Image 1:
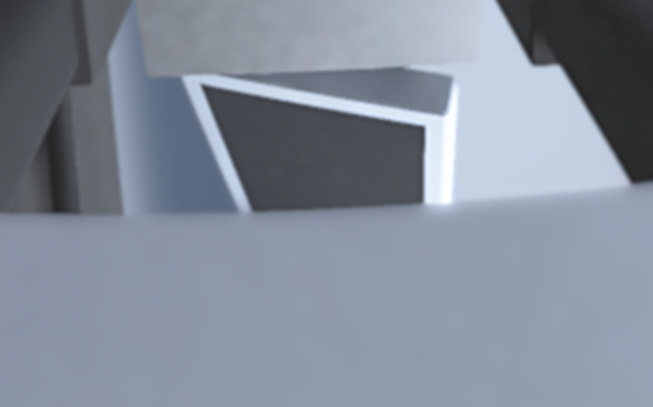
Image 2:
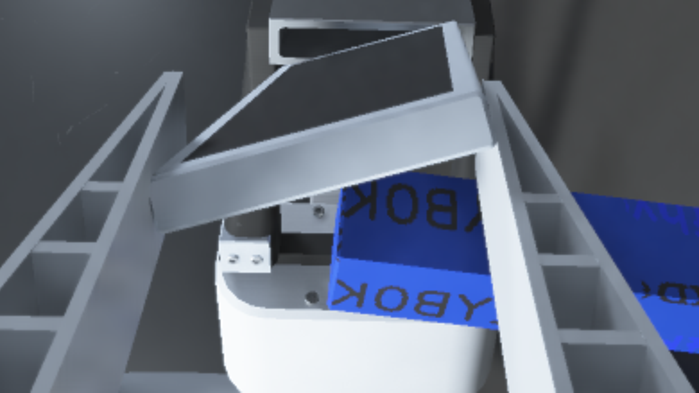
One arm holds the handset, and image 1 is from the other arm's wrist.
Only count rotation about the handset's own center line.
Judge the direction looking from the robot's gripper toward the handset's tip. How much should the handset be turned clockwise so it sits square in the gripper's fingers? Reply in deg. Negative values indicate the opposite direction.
17.0
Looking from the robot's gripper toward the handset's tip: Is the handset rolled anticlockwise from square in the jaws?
Yes
